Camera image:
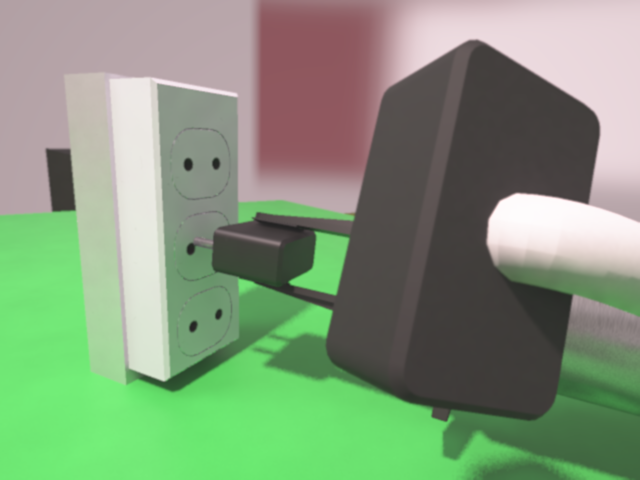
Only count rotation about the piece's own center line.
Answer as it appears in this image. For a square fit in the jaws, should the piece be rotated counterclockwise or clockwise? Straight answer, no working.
Clockwise

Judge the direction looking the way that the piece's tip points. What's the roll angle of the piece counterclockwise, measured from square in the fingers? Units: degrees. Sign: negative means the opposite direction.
+20.2

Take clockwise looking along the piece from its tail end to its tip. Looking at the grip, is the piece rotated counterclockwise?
Yes
